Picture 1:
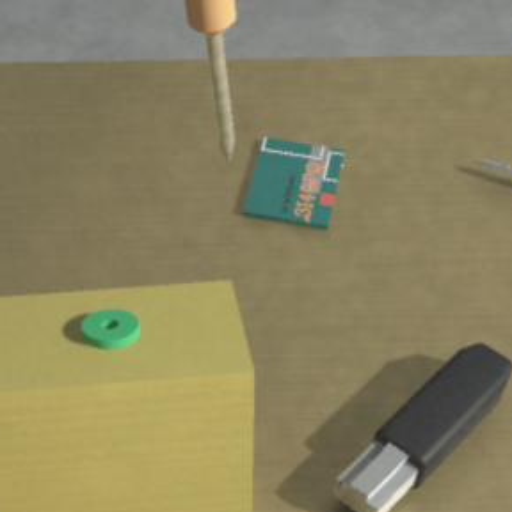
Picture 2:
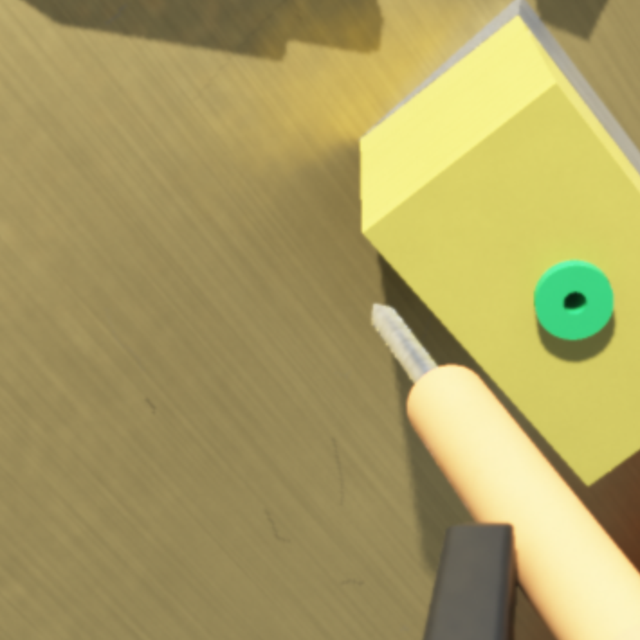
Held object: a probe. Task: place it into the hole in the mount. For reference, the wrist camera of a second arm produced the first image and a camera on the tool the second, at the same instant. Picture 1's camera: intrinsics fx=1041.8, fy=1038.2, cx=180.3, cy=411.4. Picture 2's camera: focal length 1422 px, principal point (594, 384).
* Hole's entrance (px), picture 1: (110, 324)
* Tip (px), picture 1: (228, 160)
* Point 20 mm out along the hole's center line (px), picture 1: (102, 232)
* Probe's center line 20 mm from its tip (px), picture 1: (217, 68)
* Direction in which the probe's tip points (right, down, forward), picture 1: [0.13, 0.63, 0.76]
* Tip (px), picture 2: (375, 305)
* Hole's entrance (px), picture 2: (574, 302)
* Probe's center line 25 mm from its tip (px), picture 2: (434, 386)
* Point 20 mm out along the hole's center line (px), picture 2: (596, 360)
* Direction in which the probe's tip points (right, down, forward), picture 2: [-0.37, -0.38, 0.85]
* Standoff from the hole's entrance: 25.3 mm
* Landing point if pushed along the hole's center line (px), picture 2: (372, 236)
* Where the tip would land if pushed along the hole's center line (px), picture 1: (229, 274)
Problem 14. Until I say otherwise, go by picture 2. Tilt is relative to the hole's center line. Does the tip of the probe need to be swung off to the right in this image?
Yes.
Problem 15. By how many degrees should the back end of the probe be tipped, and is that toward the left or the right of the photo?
13°, toward the left.
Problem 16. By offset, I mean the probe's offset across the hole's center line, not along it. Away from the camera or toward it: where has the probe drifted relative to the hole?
Toward it
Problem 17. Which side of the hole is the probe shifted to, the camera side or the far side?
The camera side, 15.7 mm.
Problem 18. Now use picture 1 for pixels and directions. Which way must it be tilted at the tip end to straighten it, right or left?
left
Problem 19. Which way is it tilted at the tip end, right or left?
right
